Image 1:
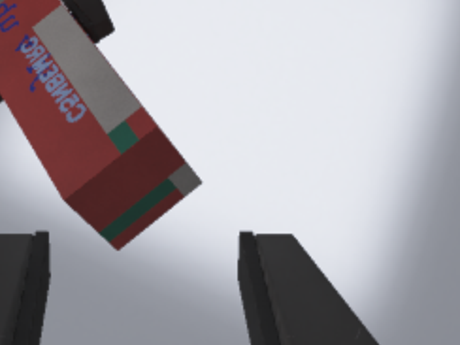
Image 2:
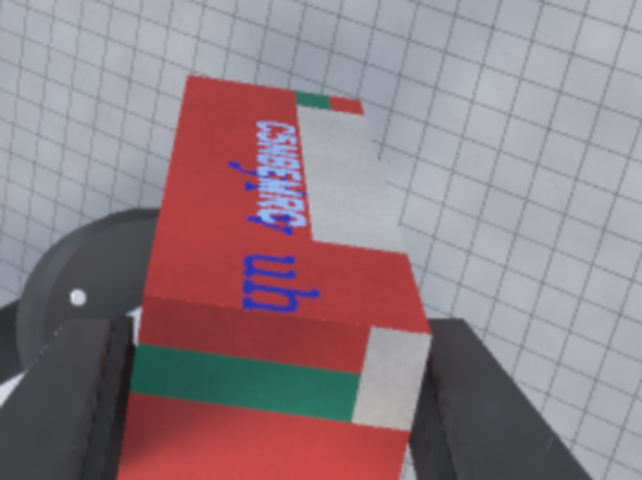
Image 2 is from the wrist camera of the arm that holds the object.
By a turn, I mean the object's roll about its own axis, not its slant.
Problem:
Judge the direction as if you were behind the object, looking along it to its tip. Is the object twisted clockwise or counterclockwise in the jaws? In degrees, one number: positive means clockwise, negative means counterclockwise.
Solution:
+9
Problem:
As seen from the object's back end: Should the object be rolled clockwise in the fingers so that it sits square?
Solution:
No
